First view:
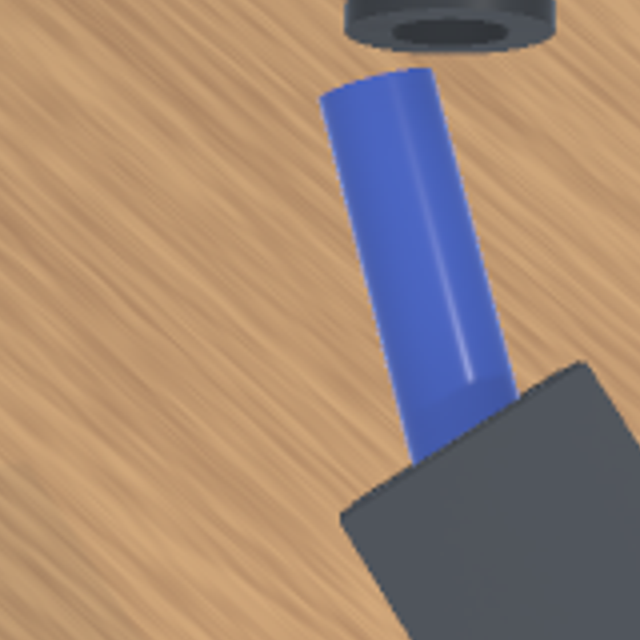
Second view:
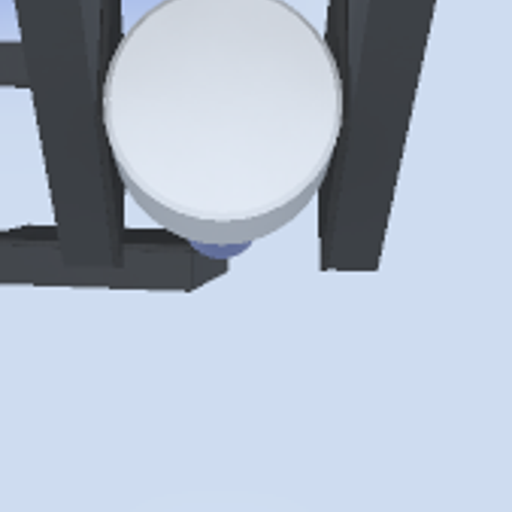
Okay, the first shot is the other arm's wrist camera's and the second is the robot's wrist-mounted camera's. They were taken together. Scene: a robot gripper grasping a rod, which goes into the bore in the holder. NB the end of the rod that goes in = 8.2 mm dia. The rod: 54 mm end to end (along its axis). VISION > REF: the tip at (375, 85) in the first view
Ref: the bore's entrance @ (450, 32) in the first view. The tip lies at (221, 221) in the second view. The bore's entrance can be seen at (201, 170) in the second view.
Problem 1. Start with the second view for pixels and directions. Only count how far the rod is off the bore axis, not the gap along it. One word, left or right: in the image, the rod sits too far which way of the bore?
right

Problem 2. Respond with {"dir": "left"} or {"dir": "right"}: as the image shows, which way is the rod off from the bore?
{"dir": "right"}

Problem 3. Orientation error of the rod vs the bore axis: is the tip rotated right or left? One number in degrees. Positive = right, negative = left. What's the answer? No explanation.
-3

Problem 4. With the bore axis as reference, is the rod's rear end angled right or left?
right

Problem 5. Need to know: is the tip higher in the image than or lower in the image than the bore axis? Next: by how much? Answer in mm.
lower, 5.2 mm

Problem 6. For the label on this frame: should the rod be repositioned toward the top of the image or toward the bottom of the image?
Top

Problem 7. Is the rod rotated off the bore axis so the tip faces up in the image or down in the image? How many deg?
down, 15°

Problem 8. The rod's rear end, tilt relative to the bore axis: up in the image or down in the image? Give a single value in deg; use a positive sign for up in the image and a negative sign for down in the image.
15
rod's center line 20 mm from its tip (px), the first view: (449, 367)
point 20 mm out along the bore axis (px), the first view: (450, 325)
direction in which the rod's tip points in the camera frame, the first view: [-0.26, -0.95, 0.17]
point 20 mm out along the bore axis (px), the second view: (189, 183)
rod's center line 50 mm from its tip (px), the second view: (222, 112)
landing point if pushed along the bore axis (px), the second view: (222, 218)
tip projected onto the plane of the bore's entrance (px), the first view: (376, 40)
